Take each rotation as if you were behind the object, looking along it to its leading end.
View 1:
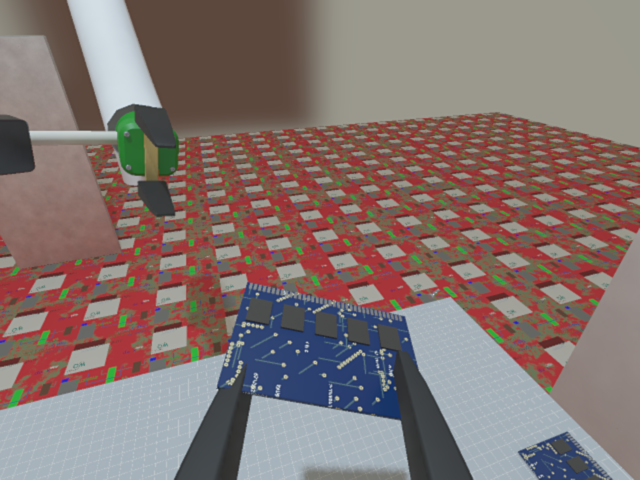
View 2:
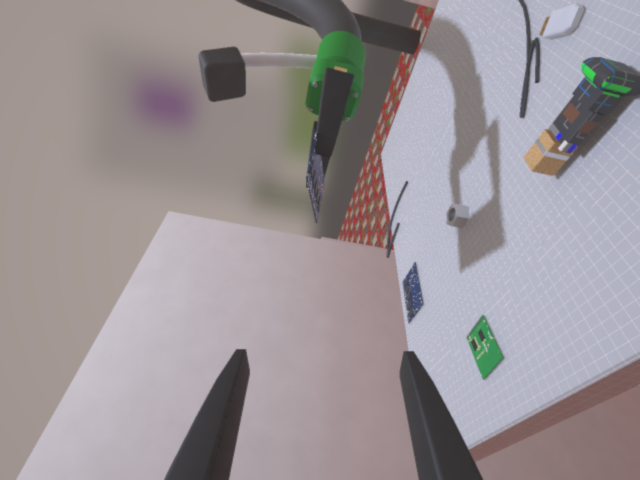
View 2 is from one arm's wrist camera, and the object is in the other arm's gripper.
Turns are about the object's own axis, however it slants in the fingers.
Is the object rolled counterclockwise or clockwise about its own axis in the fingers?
Clockwise
